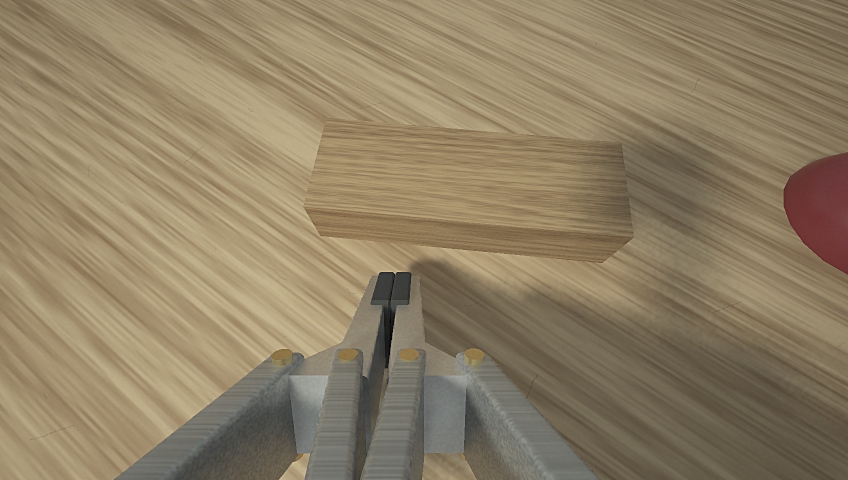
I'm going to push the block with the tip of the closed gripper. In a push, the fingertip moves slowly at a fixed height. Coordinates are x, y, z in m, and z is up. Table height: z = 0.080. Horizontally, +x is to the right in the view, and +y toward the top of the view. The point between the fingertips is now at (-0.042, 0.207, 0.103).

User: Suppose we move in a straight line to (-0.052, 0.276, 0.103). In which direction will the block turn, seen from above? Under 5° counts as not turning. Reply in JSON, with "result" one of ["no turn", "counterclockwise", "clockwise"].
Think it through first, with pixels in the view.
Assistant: The push goes from (395, 302) to (378, 150).
In the view, it goes mostly up.
The center of mass is at (465, 191). Projected to the push's height, it's at (467, 180).
The push's line passes left of the center of mass.
Pushing up, left of the center of mass, turns it clockwise.
Answer: {"result": "clockwise"}

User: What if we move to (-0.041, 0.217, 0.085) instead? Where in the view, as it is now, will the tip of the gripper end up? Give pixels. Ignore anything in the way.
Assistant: (400, 288)

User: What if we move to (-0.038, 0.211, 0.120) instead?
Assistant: (404, 278)
